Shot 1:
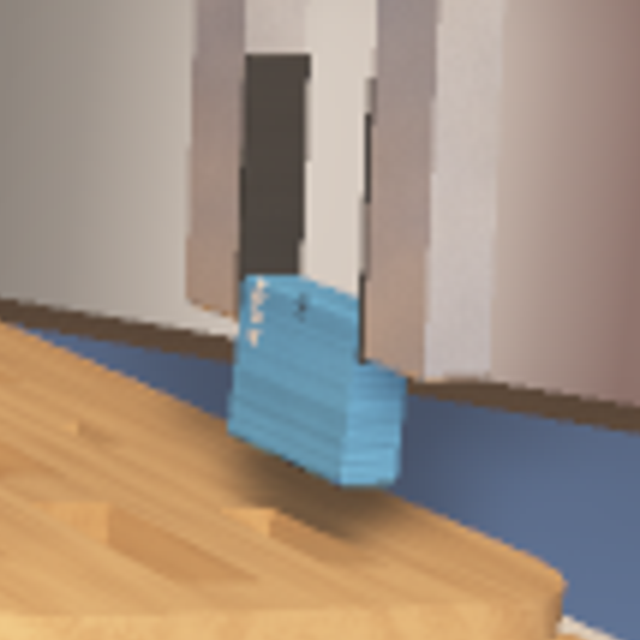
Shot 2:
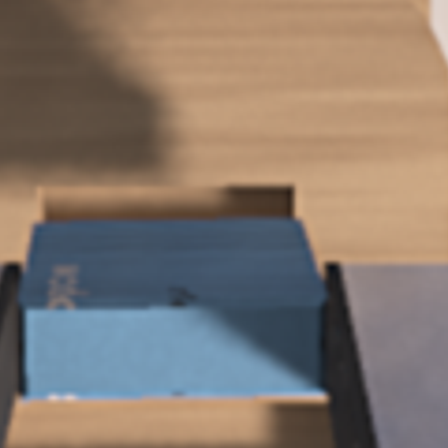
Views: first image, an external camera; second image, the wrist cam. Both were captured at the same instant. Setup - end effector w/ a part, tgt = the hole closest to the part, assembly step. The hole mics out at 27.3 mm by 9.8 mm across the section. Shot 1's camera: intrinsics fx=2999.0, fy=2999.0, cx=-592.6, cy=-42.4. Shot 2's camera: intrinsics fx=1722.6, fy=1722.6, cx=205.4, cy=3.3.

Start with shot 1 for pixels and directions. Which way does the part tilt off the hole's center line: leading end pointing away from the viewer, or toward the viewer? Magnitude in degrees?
0 deg
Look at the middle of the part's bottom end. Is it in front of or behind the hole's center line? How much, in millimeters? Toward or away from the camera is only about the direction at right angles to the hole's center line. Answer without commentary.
Behind, 0.1 mm
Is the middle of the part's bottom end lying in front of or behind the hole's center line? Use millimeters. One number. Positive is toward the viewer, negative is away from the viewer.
-0.1
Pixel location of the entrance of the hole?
[300, 536]
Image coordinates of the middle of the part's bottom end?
[308, 461]
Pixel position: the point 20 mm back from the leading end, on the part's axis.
[323, 324]
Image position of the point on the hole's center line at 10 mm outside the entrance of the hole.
[307, 468]
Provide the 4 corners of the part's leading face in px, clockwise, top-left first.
[234, 437], [278, 437], [387, 486], [340, 487]
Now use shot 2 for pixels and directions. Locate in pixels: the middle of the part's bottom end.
[168, 261]
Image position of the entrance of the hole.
[167, 230]
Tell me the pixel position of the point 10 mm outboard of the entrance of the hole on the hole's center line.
[168, 260]
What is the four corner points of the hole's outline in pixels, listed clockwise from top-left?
[37, 187], [295, 185], [295, 273], [39, 276]
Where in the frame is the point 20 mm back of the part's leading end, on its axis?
[172, 333]
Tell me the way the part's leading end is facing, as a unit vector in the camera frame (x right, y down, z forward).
[-0.04, -0.17, 0.98]
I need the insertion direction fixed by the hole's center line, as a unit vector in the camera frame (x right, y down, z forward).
[-0.03, -0.17, 0.99]
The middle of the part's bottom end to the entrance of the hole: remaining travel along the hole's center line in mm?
11.0 mm
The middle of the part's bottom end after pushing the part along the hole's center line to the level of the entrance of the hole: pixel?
[167, 229]
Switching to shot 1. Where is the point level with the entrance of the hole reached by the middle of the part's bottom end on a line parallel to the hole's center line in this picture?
[300, 536]
